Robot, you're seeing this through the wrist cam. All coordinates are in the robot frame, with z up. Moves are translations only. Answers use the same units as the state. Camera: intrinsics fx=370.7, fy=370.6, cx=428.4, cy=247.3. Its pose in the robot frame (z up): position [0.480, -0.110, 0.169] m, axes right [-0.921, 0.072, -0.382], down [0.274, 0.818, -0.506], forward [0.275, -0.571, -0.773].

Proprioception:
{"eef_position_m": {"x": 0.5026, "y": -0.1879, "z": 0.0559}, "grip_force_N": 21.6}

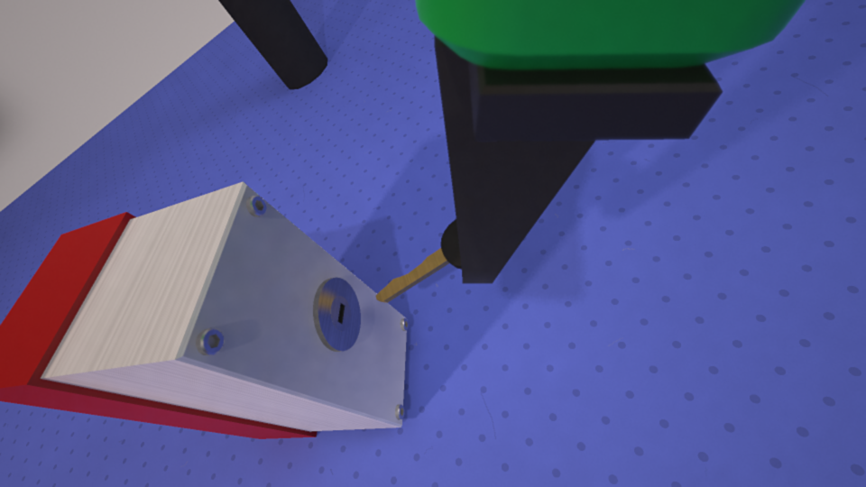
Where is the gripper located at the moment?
{"x": 0.5026, "y": -0.1879, "z": 0.0559}
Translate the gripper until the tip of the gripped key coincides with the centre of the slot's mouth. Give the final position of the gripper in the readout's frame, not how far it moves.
{"x": 0.5116, "y": -0.1794, "z": 0.0668}
